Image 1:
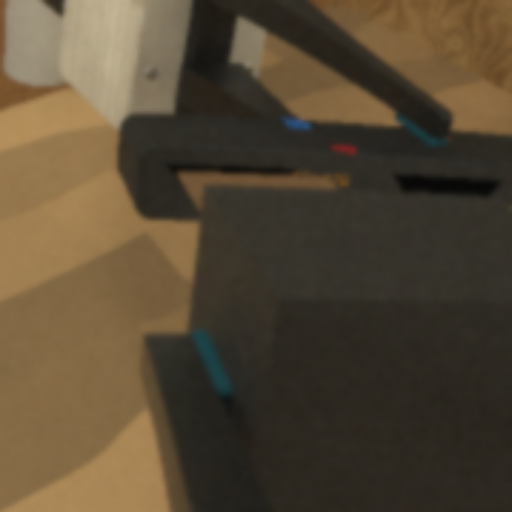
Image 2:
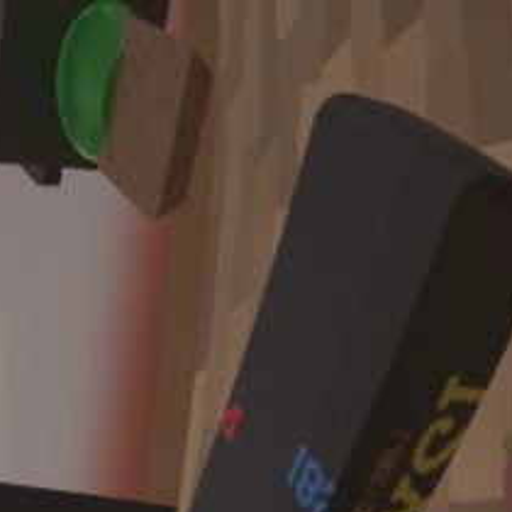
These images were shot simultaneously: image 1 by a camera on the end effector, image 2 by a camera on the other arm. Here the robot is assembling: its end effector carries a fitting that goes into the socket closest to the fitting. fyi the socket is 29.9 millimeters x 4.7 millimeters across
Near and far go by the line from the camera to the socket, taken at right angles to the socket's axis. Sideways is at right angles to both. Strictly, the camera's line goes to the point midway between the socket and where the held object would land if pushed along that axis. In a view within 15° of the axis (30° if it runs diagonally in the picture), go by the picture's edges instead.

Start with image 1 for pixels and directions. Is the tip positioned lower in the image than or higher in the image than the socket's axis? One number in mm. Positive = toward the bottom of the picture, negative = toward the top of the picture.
-7.3
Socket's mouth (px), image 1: [232, 176]
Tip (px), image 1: [251, 185]
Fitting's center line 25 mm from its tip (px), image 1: [291, 236]
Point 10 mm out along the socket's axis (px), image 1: [244, 192]
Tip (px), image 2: [187, 138]
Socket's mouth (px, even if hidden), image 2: [317, 245]
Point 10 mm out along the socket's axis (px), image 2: [280, 214]
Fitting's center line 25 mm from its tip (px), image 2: [125, 96]
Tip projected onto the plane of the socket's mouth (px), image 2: [279, 208]
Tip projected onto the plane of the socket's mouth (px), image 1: [216, 142]
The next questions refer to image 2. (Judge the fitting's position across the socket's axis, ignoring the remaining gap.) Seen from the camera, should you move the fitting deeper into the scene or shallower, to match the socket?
Deeper
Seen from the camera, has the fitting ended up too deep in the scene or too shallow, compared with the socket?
Too shallow
